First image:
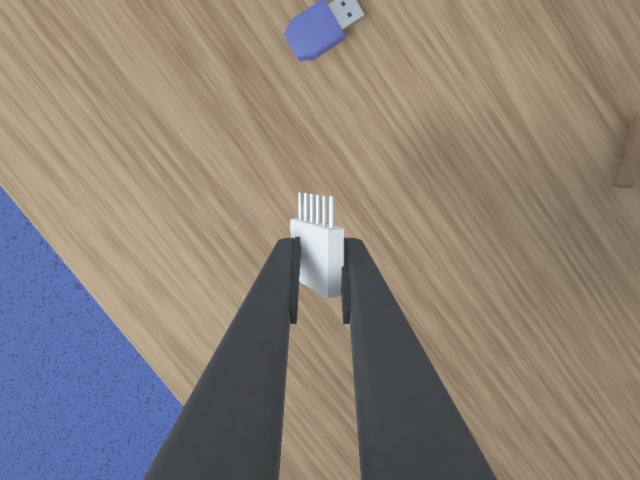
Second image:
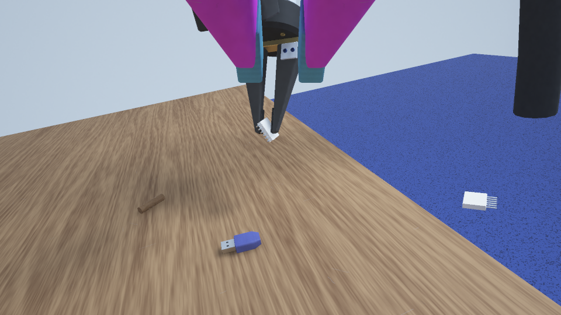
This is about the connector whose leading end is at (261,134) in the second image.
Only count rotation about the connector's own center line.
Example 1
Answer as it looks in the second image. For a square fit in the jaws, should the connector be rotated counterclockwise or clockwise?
Clockwise
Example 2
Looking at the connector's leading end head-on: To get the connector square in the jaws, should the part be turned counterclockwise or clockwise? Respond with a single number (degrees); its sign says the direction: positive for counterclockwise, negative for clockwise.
-29
